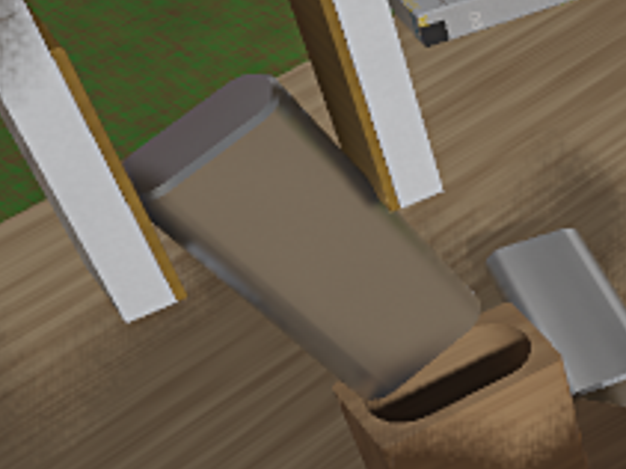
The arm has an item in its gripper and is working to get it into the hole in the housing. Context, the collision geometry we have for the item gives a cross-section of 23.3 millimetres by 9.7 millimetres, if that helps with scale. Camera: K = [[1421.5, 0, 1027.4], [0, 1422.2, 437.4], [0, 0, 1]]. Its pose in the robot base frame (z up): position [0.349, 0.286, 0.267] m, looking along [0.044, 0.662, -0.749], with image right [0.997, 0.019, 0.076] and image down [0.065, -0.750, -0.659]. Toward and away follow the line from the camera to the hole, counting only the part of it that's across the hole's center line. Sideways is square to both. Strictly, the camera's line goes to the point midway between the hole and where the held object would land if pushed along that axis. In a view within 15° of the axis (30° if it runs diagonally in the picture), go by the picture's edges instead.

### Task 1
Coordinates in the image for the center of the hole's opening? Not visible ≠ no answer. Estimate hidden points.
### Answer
(449, 371)
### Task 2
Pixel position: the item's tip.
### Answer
(418, 346)
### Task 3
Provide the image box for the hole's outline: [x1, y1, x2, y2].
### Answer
[363, 324, 531, 422]
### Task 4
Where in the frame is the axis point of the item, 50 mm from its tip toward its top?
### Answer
(201, 138)
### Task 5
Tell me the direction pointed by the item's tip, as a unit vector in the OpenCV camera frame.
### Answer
[0.17, 0.46, 0.87]
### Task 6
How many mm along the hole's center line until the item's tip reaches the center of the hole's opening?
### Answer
3.8 mm
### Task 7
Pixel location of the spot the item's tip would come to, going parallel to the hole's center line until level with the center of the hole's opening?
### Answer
(424, 363)
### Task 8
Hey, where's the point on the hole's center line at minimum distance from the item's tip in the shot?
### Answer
(443, 354)
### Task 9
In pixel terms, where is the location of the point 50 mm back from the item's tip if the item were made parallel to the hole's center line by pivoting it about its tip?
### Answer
(323, 72)
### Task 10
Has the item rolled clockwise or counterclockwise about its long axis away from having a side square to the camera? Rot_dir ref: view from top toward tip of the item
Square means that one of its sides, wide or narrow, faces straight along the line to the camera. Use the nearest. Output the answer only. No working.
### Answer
clockwise
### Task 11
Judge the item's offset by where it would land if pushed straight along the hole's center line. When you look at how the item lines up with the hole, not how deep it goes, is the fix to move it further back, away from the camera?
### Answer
No
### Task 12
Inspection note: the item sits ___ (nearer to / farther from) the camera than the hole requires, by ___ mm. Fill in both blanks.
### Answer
Farther from, 3.3 mm
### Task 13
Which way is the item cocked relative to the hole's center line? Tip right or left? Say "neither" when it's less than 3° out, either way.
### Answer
right
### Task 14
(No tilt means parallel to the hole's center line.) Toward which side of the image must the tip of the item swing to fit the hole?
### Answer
Left
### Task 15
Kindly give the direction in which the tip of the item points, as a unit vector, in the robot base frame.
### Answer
[0.24, 0.23, -0.94]
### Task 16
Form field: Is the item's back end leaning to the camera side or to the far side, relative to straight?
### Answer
The back end leans 6° to the camera side.
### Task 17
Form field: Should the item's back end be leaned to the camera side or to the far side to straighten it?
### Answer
The back end should be leaned 6° to the far side.
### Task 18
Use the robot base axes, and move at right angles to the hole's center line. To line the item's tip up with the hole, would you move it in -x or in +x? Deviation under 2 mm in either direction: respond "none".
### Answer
+x
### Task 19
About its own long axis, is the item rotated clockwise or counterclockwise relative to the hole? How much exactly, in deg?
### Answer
0°
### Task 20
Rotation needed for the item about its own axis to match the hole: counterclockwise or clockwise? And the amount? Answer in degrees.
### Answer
0°
